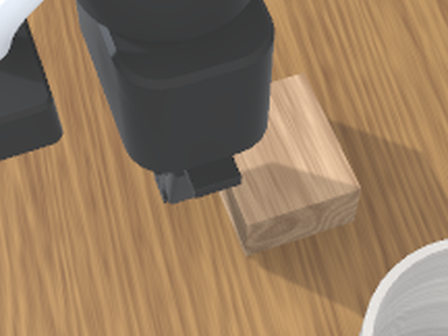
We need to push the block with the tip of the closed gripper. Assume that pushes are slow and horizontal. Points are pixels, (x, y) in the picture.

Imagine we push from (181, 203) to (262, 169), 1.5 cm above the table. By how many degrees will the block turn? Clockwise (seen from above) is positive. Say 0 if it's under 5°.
0
